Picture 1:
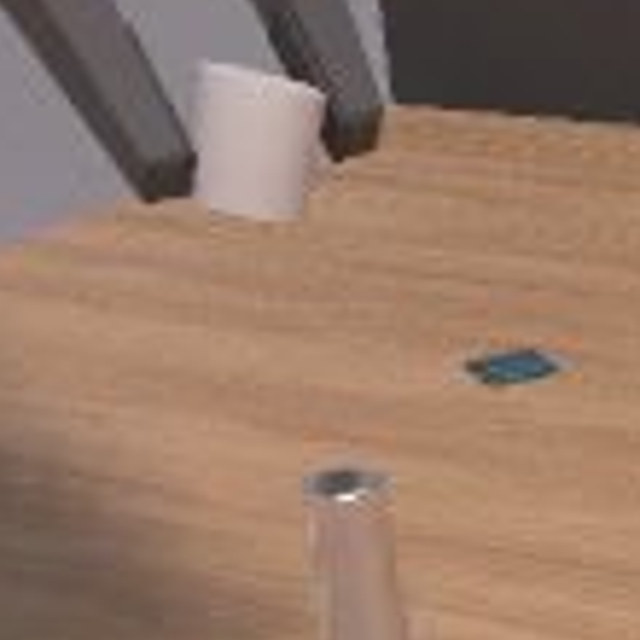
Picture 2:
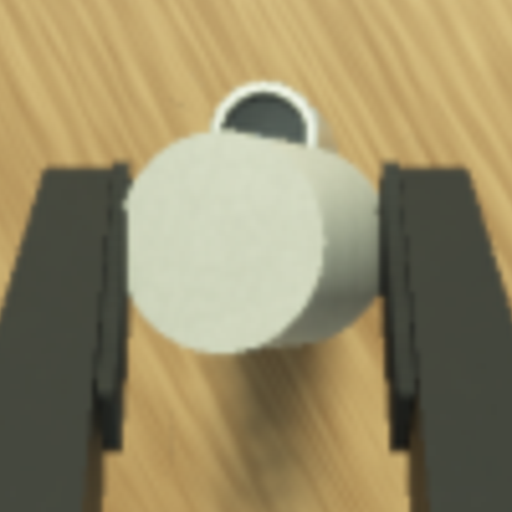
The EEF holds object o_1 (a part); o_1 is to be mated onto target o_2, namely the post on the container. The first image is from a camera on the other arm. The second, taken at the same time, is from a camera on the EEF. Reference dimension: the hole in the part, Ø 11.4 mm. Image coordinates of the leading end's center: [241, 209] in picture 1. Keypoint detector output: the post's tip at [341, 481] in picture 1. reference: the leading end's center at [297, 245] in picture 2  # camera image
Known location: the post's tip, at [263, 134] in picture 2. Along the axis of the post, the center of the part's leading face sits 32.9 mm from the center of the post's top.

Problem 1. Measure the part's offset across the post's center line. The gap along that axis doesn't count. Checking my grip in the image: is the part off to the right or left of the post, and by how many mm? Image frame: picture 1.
Left, 6.8 mm
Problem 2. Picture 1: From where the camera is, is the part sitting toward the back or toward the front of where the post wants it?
back
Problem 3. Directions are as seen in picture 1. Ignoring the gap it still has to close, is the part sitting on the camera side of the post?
No
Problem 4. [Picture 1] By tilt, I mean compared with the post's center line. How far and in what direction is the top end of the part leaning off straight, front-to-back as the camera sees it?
6° away from the camera
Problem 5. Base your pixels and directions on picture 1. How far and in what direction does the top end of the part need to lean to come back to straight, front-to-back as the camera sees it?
6° toward the camera
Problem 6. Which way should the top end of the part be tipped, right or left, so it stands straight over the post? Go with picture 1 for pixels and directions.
It should be tipped left.
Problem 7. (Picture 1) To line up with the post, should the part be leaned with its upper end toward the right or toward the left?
Its upper end should be leaned toward the left.
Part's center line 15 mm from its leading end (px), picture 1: [262, 84]
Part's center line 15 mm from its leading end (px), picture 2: [222, 242]
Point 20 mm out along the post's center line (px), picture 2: [257, 119]
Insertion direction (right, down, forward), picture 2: [0.03, 0.18, 0.98]
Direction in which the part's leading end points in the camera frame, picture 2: [0.37, 0.18, 0.91]
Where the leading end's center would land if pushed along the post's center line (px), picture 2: [299, 245]
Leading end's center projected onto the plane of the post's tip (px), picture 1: [284, 463]
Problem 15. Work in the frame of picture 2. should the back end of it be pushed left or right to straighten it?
right
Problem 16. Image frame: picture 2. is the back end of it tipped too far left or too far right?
left
